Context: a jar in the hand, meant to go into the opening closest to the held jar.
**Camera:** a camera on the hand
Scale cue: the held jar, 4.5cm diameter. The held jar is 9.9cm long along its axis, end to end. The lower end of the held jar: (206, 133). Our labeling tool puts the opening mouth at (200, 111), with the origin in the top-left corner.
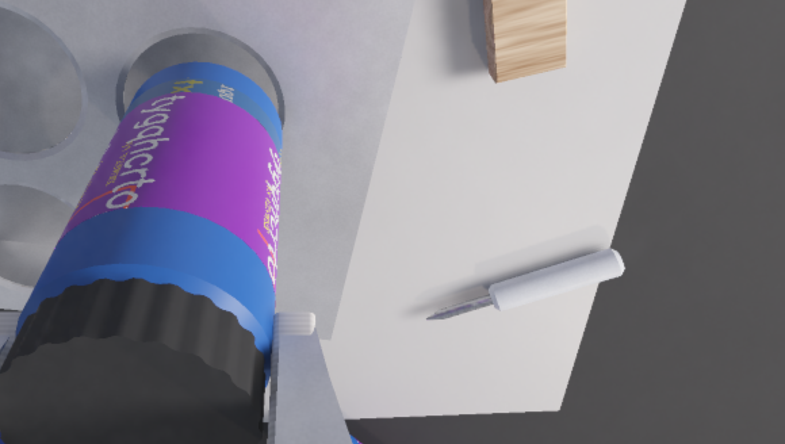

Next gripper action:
Shift the jar 3.1 mm left and 2.5 mm towards the camera. Then push it straight in.

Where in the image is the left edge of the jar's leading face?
(136, 112)

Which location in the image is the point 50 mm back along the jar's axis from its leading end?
(178, 237)

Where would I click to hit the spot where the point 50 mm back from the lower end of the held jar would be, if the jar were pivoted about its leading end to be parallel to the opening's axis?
(178, 237)

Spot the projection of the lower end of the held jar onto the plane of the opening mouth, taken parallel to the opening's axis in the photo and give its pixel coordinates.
(209, 121)
